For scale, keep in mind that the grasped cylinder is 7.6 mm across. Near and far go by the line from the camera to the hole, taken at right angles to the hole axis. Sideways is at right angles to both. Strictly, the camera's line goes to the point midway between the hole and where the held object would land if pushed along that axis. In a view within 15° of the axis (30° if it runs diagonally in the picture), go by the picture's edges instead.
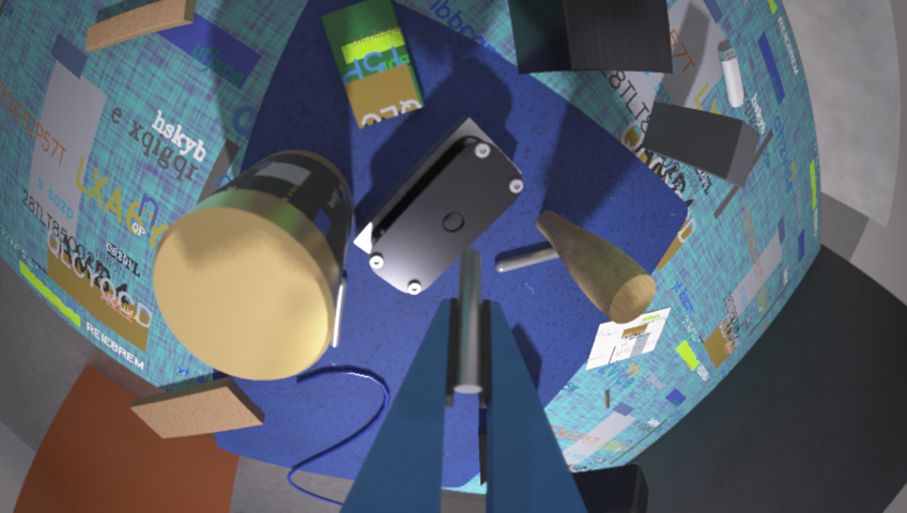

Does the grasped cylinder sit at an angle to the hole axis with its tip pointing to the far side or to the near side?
near side
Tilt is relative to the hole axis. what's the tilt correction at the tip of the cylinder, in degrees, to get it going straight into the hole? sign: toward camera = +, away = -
-14°
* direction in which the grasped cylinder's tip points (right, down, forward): [0.03, -0.77, 0.64]
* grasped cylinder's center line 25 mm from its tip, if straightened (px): (490, 287)
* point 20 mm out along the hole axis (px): (463, 241)
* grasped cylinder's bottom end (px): (470, 250)
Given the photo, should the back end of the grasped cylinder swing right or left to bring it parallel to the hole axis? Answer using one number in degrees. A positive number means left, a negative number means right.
-21
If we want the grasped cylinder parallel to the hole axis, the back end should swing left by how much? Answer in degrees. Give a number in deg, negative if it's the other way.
-21
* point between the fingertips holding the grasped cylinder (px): (469, 308)
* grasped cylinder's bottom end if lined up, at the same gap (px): (470, 253)
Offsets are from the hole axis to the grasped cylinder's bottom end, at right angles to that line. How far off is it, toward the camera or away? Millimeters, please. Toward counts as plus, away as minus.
+1.3 mm
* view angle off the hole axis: 25 degrees
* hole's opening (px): (453, 222)
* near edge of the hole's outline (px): (449, 214)
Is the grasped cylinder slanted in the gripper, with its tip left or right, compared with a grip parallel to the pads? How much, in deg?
0 degrees
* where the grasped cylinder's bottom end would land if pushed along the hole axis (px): (453, 219)
